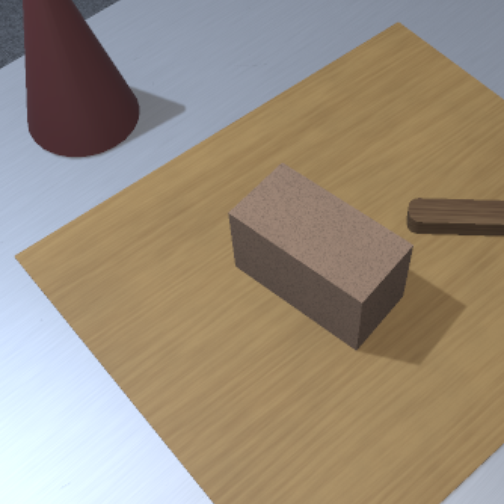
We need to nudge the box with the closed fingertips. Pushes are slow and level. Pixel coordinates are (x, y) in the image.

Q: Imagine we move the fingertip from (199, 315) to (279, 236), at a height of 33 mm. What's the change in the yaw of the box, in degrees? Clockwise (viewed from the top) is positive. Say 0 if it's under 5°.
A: 21
